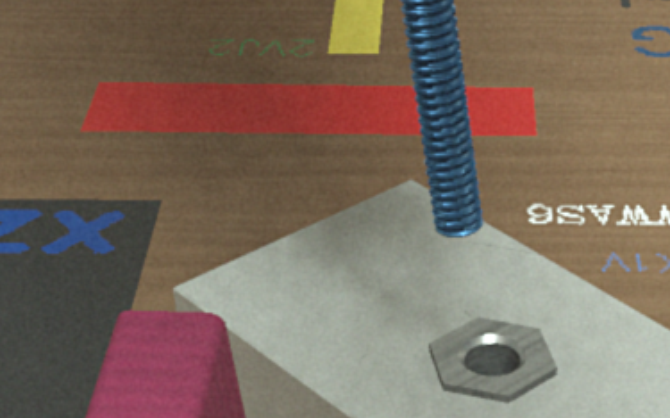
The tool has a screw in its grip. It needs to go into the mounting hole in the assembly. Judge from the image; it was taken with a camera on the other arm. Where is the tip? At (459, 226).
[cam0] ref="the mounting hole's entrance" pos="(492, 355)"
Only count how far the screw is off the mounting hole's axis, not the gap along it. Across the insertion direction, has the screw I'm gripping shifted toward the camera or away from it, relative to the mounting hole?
It has shifted toward the camera.

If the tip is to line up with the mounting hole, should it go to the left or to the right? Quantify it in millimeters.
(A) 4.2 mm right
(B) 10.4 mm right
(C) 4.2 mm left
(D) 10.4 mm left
A

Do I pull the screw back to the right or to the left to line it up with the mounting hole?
right

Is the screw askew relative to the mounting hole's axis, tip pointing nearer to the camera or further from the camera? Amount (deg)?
Nearer, 4°

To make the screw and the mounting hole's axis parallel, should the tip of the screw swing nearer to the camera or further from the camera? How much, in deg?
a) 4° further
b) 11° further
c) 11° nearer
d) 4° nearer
a

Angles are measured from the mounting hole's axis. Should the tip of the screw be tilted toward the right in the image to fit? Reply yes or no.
no
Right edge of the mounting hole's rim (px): (520, 355)
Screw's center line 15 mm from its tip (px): (442, 108)
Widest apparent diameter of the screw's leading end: 48 px
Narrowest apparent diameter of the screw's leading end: 23 px
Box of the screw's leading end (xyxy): [435, 215, 483, 238]
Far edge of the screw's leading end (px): (459, 215)
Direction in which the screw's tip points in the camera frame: [0.08, 0.79, 0.61]
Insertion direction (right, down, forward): [-0.04, 0.75, 0.66]
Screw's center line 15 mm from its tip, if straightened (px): (458, 112)
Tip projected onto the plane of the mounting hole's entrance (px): (460, 365)
